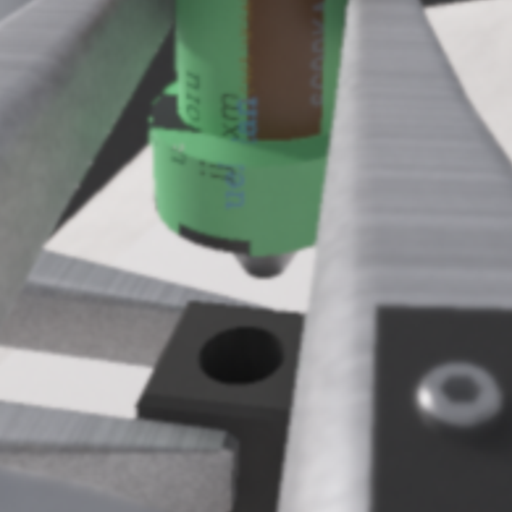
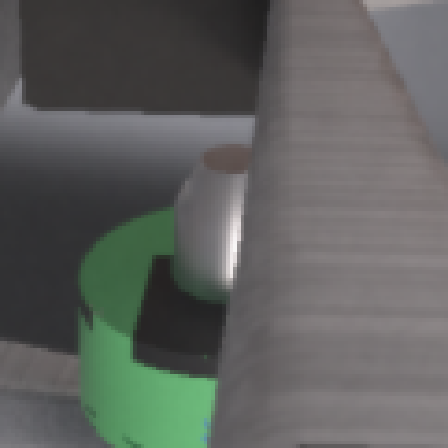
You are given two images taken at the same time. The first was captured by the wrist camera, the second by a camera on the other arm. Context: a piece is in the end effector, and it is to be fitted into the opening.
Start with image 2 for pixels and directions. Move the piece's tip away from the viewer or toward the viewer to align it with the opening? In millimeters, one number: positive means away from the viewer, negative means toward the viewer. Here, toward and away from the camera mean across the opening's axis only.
-0.9

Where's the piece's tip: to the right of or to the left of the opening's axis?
Right
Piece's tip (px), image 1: (265, 265)
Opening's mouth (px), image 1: (242, 354)
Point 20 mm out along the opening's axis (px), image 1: (241, 255)
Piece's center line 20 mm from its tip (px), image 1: (265, 166)
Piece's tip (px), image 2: (234, 158)
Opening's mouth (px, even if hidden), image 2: (157, 69)
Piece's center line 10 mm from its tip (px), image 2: (231, 233)
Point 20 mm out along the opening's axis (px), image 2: (157, 223)
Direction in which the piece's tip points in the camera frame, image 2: [0.05, -0.96, -0.29]
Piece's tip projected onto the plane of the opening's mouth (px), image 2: (235, 66)
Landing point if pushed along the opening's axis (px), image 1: (265, 321)

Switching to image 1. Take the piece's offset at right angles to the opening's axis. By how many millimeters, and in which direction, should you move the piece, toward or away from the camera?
8.3 mm toward the camera

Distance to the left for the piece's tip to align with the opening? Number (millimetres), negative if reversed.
4.0

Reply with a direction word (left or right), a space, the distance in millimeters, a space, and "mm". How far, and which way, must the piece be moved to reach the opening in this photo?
left 4.0 mm
